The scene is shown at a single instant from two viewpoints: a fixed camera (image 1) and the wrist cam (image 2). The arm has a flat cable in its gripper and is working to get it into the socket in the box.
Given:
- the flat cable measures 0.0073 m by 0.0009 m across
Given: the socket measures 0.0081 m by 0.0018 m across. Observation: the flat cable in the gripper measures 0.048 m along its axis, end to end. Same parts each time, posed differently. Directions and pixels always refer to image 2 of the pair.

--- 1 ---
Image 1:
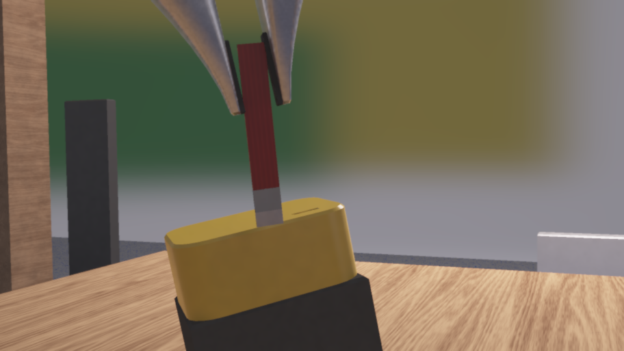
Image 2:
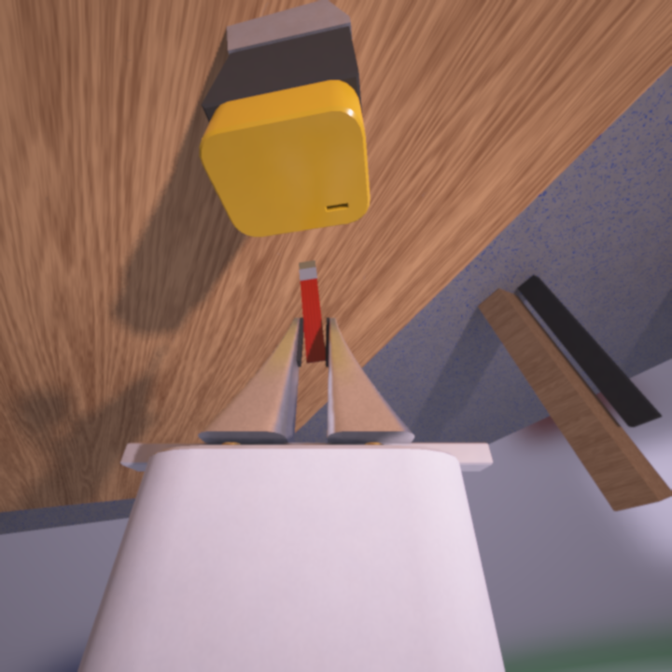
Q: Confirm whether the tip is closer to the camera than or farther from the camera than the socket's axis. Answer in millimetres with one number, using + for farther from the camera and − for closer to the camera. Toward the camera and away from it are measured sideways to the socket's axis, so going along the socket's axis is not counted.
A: 24.9
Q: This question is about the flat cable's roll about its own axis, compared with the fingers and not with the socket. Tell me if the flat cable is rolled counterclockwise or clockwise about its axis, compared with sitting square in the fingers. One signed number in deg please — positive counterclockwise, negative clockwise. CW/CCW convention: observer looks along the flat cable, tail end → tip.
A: 5
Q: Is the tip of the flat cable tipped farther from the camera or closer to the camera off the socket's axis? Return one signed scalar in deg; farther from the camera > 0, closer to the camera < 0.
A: -5
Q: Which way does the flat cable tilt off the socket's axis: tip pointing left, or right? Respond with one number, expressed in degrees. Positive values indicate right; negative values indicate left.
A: -5
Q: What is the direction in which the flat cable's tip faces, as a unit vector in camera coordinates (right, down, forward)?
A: [-0.12, -0.86, 0.49]

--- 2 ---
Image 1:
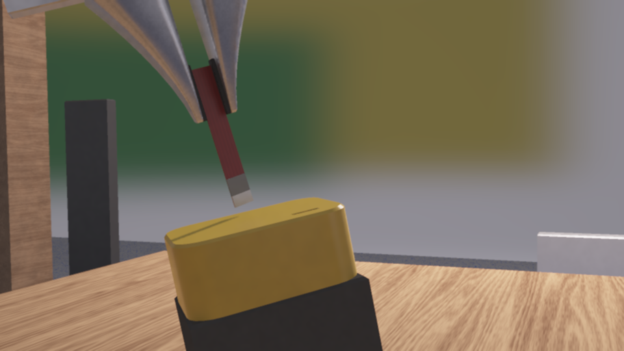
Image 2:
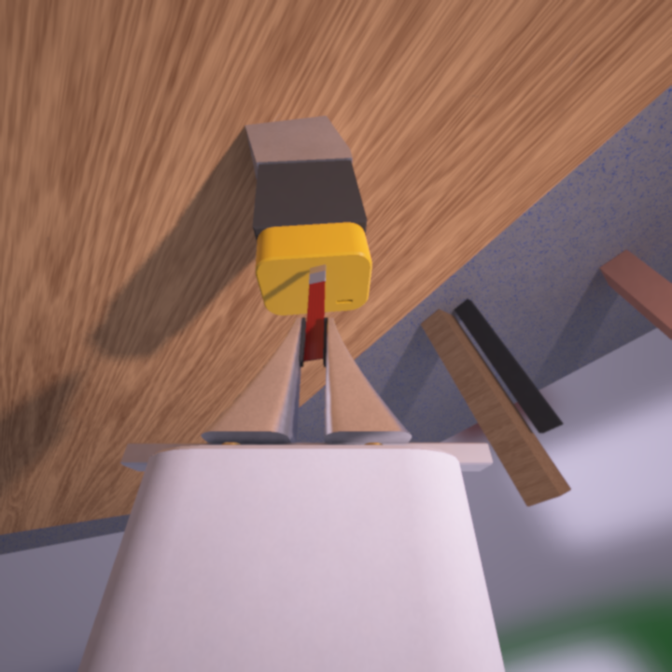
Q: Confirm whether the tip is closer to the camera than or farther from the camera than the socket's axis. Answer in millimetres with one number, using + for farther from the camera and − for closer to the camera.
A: -28.8
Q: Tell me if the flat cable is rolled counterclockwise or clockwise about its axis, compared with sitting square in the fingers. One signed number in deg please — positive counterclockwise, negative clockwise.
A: 17
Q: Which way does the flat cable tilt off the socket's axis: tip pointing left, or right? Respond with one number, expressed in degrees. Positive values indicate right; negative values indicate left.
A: 6
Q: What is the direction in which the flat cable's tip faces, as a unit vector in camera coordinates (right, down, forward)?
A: [0.00, -0.82, 0.58]

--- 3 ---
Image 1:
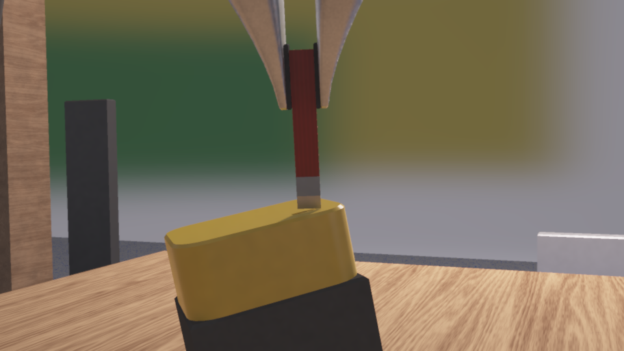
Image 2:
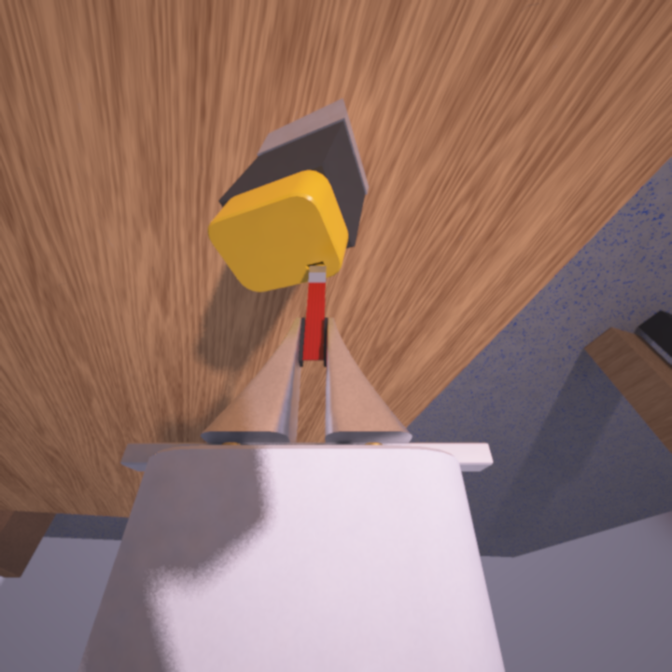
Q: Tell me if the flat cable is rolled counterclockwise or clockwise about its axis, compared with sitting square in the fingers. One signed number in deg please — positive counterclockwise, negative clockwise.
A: 0
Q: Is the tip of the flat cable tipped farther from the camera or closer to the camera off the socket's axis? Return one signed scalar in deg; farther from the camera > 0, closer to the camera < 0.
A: -4
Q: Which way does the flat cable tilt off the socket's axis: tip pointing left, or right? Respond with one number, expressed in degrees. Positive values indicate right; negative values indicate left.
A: -10
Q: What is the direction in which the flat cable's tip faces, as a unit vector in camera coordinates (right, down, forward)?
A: [0.00, -0.82, 0.58]

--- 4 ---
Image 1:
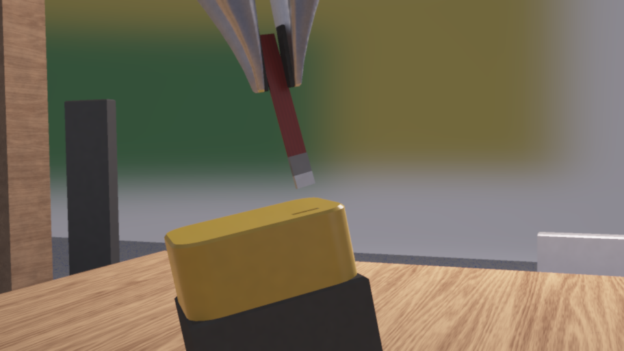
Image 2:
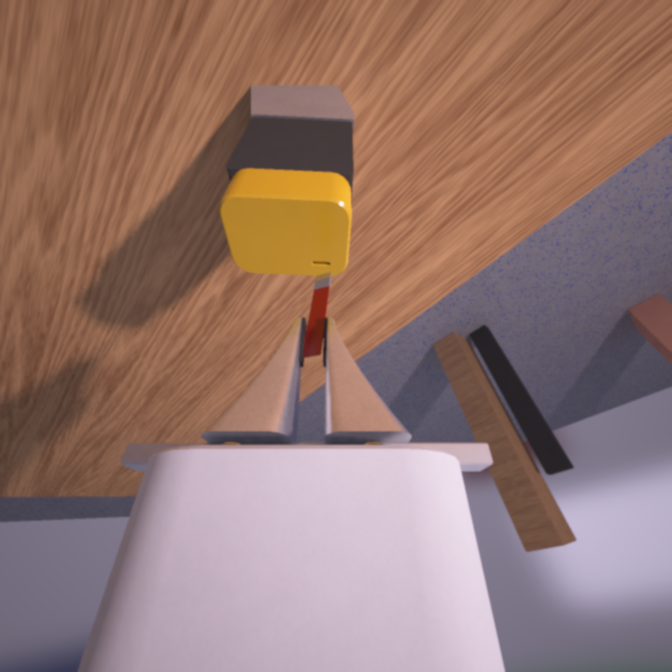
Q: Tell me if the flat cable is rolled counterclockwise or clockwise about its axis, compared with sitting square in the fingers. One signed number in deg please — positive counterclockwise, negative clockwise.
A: 21
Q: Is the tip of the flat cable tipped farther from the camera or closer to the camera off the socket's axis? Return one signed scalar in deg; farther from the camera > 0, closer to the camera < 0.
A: 5
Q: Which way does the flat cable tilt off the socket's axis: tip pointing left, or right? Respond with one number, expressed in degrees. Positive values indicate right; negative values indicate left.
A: 3
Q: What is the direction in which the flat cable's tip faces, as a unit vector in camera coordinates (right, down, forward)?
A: [0.07, -0.73, 0.68]

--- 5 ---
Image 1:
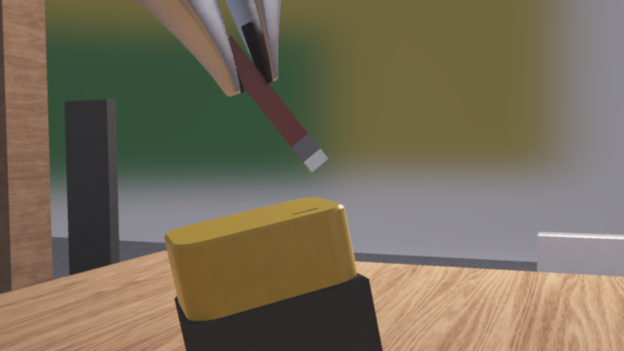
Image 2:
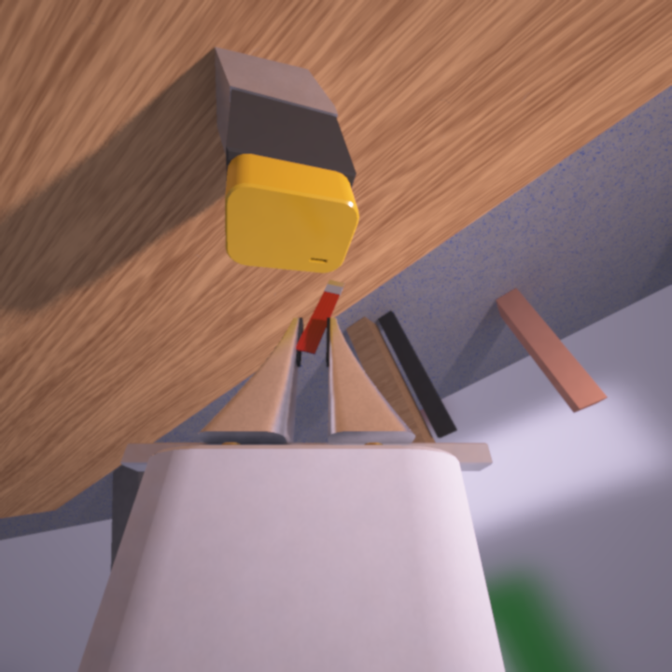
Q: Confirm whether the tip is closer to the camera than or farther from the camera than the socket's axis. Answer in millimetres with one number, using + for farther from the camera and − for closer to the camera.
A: 3.1
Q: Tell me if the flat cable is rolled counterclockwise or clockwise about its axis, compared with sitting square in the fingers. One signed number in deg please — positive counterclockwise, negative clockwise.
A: -6
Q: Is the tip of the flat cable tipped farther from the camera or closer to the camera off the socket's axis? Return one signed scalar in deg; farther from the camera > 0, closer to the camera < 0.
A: 19
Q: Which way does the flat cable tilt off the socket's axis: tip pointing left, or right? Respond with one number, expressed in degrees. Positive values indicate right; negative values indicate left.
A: 20
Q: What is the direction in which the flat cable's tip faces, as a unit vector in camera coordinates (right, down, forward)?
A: [0.23, -0.63, 0.74]
